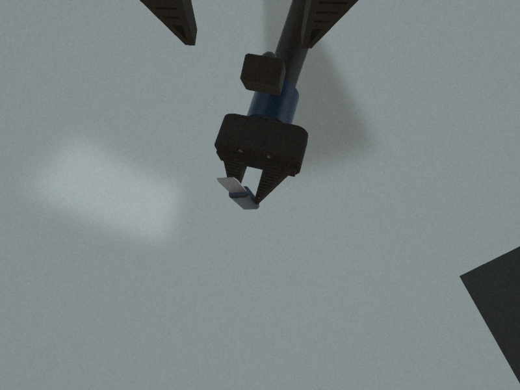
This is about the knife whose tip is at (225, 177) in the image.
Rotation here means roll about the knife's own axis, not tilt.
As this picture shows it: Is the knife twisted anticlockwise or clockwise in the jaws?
anticlockwise
